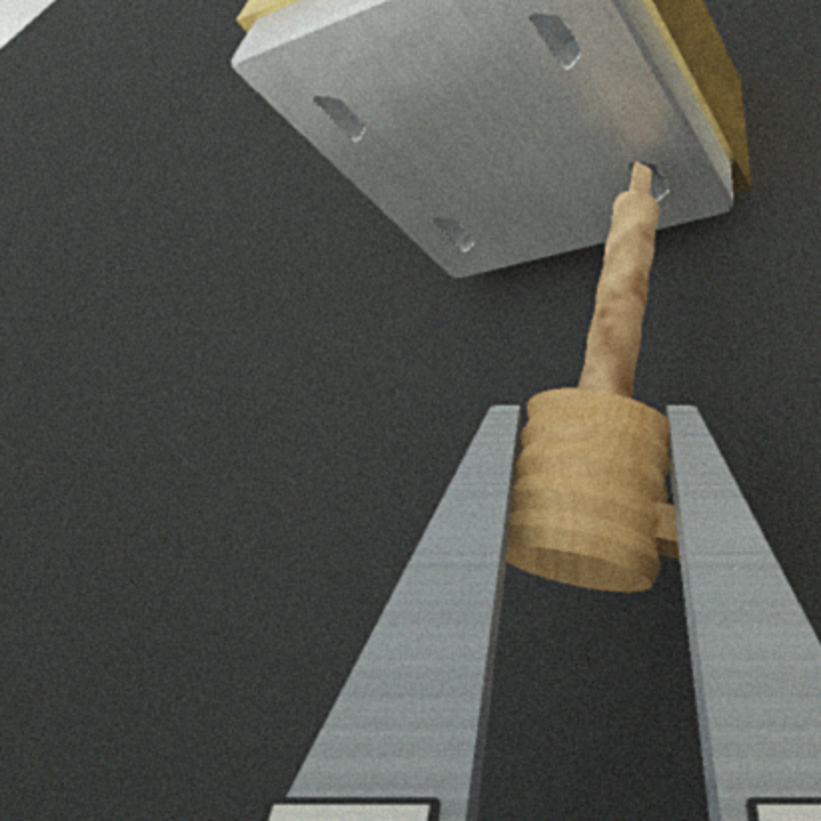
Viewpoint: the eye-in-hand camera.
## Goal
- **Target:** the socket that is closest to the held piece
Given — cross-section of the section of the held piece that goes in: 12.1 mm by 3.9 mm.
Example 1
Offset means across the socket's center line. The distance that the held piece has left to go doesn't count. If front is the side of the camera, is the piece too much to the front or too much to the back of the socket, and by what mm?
Too much to the front, 3.7 mm.
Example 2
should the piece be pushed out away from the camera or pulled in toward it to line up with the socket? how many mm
pushed out away from the camera, 3.7 mm
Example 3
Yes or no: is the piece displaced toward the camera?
Yes
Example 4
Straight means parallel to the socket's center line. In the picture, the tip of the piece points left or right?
right
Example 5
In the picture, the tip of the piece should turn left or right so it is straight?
left
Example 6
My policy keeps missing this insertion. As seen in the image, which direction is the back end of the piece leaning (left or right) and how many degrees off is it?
Left, 6.7 degrees
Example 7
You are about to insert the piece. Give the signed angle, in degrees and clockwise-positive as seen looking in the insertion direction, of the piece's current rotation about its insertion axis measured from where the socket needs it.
+28.9°
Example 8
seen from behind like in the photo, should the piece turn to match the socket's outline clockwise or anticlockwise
anticlockwise
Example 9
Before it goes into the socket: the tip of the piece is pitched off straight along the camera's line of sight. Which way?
Toward the lens
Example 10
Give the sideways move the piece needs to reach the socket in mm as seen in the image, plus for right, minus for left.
+2.0 mm
